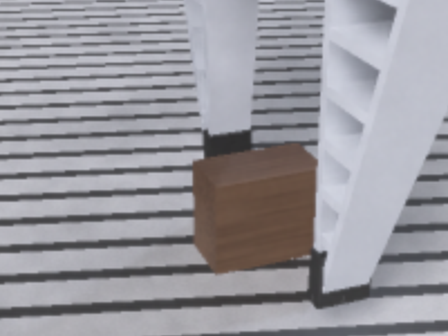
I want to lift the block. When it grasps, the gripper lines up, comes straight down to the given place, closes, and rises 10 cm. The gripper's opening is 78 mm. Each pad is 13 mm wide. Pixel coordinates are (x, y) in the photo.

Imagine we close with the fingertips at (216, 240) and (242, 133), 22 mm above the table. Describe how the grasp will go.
It's held firmly, and lifts cleanly.
